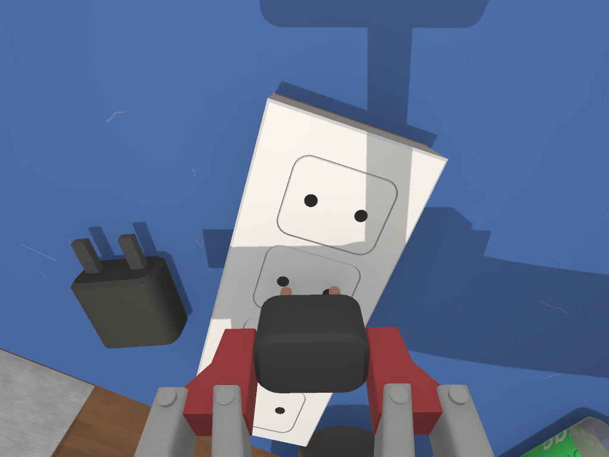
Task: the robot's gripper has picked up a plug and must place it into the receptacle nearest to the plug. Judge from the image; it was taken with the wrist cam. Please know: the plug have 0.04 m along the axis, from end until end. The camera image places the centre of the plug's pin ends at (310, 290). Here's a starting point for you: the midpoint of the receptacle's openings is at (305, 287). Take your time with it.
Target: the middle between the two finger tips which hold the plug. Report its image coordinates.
(311, 341)
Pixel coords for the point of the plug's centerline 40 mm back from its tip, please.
(311, 368)
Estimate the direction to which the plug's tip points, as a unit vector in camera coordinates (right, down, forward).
[0.00, -0.42, 0.91]
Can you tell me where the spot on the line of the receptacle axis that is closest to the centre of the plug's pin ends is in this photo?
(305, 289)
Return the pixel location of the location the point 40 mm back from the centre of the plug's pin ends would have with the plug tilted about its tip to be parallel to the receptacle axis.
(311, 368)
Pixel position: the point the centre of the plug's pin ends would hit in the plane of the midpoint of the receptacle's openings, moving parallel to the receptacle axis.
(310, 288)
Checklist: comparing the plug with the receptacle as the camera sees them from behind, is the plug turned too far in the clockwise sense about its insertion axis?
No
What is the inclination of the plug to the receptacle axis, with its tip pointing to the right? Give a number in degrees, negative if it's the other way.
0
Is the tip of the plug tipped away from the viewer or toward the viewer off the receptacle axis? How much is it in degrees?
0 degrees
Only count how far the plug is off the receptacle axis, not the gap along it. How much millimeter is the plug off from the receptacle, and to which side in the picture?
1.7 mm to the right
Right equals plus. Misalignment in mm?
1.7 mm
